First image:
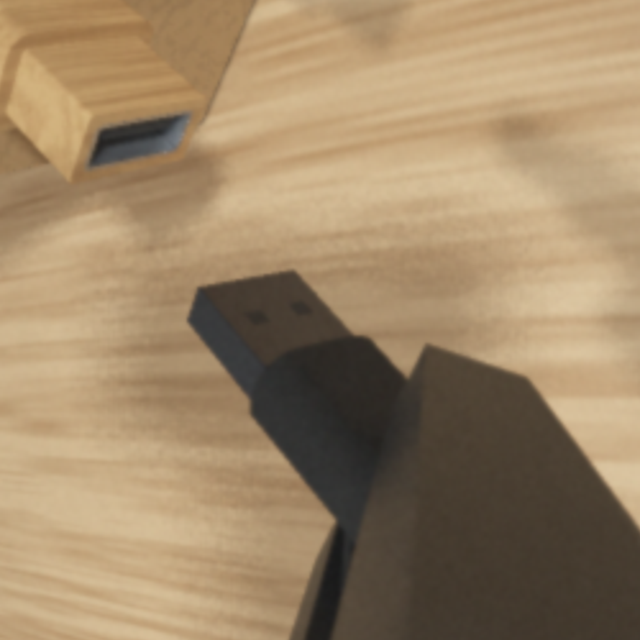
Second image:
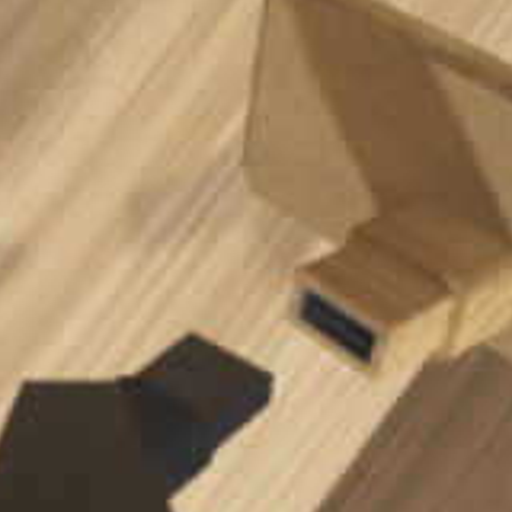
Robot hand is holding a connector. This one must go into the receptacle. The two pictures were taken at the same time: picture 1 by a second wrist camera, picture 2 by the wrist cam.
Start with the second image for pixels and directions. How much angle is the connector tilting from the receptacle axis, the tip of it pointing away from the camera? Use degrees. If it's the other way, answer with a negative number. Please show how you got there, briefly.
Tip at (231, 365)
10 mm back along its center line: (177, 410)
If it were straight, that would be at (167, 397)
The difference has a component of 2.4 px nearer to the camera
At about 5.3 px/mm, that's 2.4 / 5.3 = 0.5 mm
Its back end leans asin(0.5 / 10) = 3° that way, so its tip points further from the camera
So: 3
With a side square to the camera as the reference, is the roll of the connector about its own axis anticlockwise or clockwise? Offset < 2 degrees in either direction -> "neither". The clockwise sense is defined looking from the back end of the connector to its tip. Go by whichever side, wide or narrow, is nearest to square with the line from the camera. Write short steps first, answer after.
Across its tip, its midline runs from (189, 343) to (274, 389)
Square to the camera, that would run from (198, 324) to (264, 407)
So it's rolled about 33° anticlockwise
So: Anticlockwise
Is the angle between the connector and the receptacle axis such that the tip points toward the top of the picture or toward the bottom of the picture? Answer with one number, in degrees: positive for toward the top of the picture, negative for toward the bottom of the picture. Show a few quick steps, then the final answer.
Tip at (231, 365)
10 mm back along its center line: (177, 410)
If it were straight, that would be at (167, 397)
The difference has a component of 15.4 px toward the bottom of the picture
At about 9.17 px/mm, that's 15.4 / 9.17 = 1.7 mm
Its back end leans asin(1.7 / 10) = 10° that way, so its tip points toward the top of the picture
So: 10
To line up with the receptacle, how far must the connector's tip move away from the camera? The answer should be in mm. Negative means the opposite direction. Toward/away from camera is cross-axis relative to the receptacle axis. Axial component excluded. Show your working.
The second image: tip at (231, 365), receptacle at (335, 324)
The first image: tip at (240, 293), receptacle at (139, 139)
Let g be the gap along the axis, d the offset away from the second image's camera, and s the offset downward in the second image
s ≈ -1.2 mm
In the second image it looks 12.7 mm out along the axis: 0.73 g + 0.68 d = 12.7
In the first image it looks -3.7 mm across the axis (right is positive): 1.0 d = -3.7
Solving: g = 20.8 mm, d = -3.7 mm
So: 3.7
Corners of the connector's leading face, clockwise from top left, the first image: (196, 285), (294, 267), (281, 301), (184, 321)
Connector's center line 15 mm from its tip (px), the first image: (328, 395)
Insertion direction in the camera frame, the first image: [-0.69, -0.70, 0.21]
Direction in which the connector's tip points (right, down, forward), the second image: [0.67, -0.50, 0.56]
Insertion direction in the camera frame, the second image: [0.77, -0.37, 0.52]
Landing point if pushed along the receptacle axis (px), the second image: (349, 307)
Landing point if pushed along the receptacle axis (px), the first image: (119, 168)
